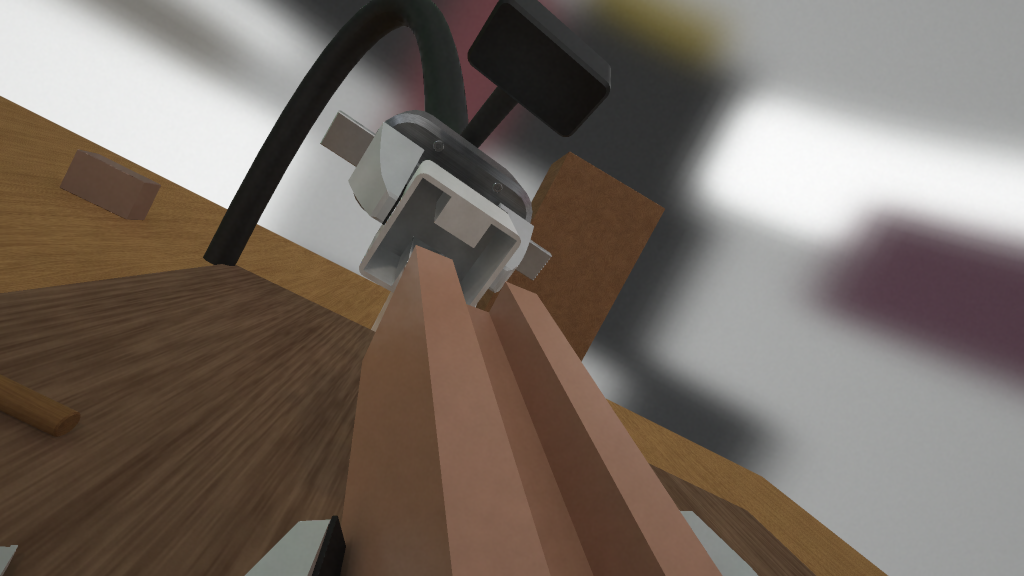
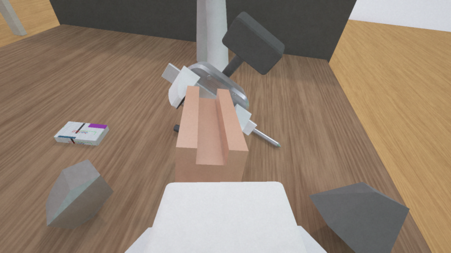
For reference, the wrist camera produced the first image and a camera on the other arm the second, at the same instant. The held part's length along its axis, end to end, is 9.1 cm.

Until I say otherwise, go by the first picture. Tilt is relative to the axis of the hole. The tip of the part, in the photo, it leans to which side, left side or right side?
left

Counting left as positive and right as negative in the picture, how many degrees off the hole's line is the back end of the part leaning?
-6°

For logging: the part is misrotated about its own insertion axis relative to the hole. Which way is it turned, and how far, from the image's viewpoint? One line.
counterclockwise 8 degrees

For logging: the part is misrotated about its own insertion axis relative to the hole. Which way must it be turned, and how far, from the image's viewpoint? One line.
clockwise 8 degrees

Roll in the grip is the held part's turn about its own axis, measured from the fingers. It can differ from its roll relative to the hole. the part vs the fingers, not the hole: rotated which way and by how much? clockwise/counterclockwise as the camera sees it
clockwise, 28°

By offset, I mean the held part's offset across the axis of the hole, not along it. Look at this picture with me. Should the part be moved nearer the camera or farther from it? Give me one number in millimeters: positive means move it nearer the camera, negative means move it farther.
+10.0 mm

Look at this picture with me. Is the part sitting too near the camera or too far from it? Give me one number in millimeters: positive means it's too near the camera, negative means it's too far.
-10.0 mm

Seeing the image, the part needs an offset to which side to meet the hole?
The left

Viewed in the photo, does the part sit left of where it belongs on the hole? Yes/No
No
